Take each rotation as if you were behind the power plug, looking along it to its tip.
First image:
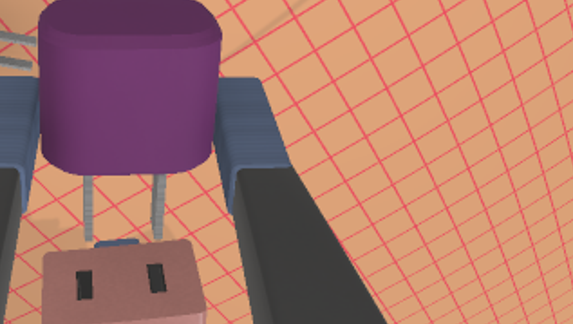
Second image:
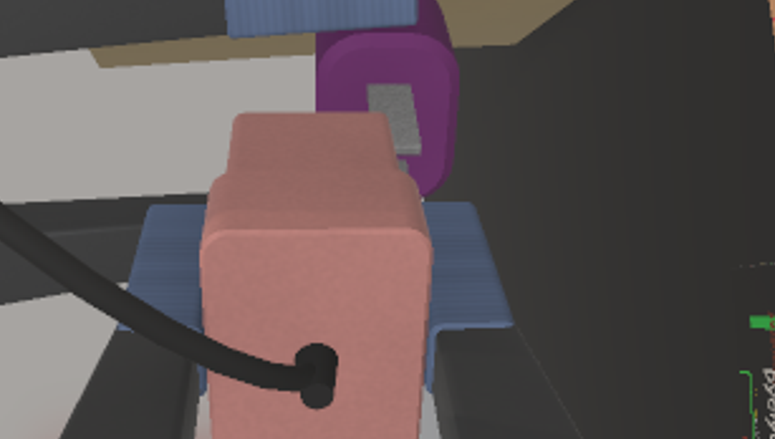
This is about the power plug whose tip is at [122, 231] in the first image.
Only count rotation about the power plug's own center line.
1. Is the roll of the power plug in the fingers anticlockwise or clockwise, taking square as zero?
anticlockwise
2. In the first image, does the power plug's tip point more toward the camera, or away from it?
away
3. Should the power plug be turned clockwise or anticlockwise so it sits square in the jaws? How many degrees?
clockwise, 4 degrees
